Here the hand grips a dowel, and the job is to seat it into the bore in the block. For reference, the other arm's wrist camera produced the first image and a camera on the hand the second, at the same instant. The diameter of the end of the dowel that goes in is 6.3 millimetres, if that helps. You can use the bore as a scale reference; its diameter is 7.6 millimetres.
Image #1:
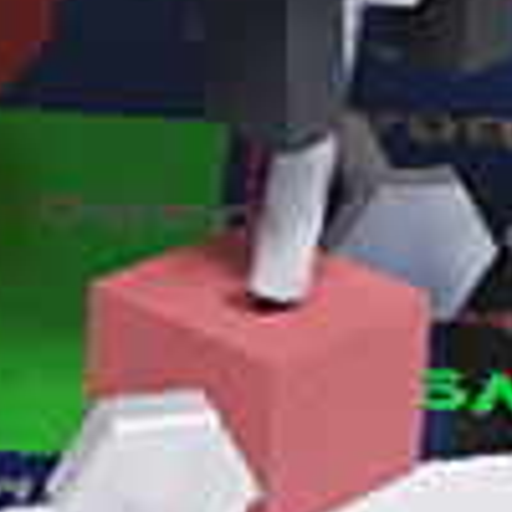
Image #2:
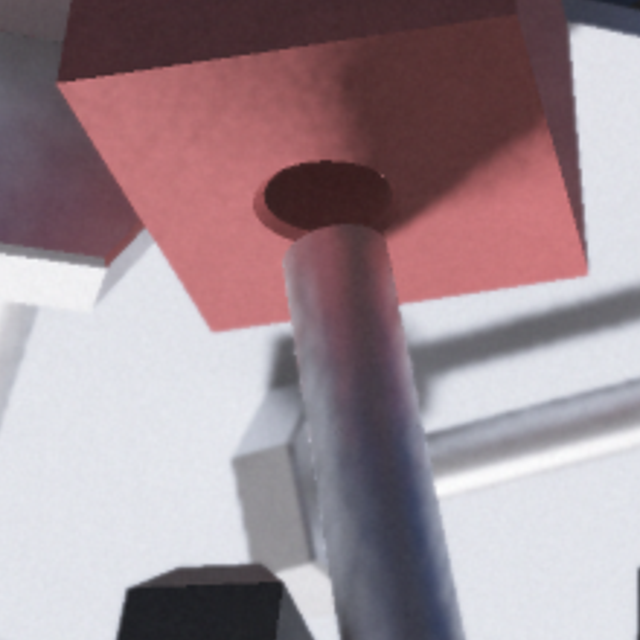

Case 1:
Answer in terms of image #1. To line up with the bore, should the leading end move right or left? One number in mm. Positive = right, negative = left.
-2.0
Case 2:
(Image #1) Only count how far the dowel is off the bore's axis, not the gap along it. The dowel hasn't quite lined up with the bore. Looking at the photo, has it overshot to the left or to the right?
It has overshot to the right.
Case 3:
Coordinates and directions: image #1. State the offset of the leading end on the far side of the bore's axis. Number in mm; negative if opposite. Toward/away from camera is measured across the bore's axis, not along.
-2.0
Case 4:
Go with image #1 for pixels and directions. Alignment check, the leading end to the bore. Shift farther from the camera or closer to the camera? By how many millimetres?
farther, 2.0 mm
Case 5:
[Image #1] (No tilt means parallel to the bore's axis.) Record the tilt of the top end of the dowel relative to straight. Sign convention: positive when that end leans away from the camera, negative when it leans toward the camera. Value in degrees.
7°
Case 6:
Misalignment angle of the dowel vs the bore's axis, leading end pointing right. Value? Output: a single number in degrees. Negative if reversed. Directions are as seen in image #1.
-7
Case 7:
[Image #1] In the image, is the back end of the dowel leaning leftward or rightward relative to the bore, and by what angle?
Rightward, 7°
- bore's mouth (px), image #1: [259, 296]
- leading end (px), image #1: [278, 289]
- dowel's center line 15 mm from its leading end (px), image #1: [304, 154]
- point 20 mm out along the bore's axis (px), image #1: [270, 121]
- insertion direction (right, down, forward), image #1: [-0.07, 0.96, 0.26]
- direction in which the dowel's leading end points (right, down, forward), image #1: [-0.18, 0.97, 0.14]
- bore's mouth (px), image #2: [328, 204]
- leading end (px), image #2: [335, 256]
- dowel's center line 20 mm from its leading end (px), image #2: [388, 556]
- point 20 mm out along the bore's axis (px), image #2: [316, 512]
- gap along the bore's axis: 1.9 mm
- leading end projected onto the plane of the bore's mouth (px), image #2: [336, 230]
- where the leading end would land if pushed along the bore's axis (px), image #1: [277, 305]
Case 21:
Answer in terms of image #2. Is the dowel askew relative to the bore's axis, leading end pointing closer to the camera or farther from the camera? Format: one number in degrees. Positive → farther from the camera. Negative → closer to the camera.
2
